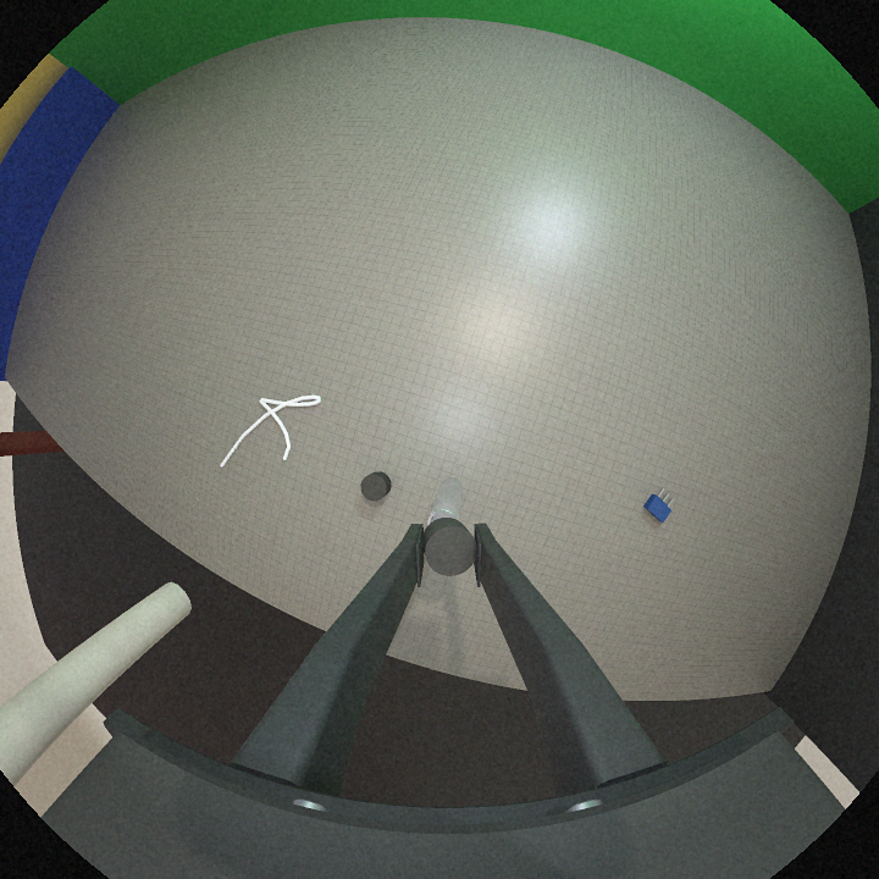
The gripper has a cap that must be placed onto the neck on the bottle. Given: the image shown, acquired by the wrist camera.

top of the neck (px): (442, 524)
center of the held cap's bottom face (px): (445, 540)
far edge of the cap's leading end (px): (440, 561)
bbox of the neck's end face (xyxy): [427, 509, 457, 538]
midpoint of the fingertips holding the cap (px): (448, 543)
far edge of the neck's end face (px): (439, 538)
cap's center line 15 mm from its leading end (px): (450, 549)
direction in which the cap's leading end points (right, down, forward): [-0.12, 0.01, 0.99]
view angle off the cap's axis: 18°
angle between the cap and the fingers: 11°
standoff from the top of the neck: 25 mm
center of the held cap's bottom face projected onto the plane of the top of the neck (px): (448, 525)
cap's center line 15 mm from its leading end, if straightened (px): (443, 551)

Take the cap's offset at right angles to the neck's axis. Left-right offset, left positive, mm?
-3 mm

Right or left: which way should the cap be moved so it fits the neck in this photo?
left

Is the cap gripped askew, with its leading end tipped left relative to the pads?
yes

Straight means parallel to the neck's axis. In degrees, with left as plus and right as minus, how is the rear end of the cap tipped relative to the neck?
-11°

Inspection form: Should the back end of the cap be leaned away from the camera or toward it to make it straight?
The back end should be leaned 6° away from the camera.

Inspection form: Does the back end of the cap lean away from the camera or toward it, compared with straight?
The back end leans 6° toward the camera.
